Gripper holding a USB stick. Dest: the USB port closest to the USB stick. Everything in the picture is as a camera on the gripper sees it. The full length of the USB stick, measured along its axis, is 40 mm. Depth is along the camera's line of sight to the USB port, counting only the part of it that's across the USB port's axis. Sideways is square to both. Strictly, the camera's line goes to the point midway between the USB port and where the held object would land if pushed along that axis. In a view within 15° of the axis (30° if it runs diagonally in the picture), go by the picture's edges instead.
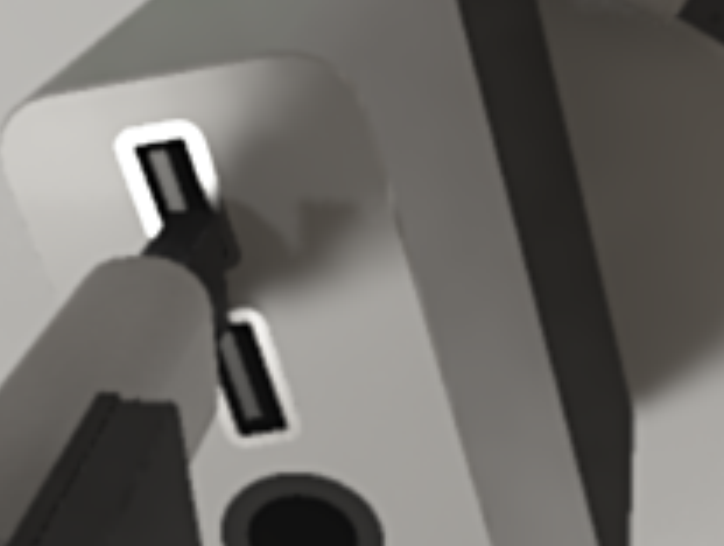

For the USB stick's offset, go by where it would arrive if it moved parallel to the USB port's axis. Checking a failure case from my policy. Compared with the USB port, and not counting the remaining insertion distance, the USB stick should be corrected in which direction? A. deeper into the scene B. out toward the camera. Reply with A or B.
B

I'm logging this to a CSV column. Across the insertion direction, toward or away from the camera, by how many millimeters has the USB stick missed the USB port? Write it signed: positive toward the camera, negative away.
-4.6

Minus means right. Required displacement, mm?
4.9 mm

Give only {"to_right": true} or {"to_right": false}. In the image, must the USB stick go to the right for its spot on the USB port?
{"to_right": false}

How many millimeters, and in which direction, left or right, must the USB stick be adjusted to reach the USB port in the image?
4.9 mm, left

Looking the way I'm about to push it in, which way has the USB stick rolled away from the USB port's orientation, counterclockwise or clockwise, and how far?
Clockwise, 13°.

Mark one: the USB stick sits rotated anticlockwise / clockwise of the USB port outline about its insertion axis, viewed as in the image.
clockwise
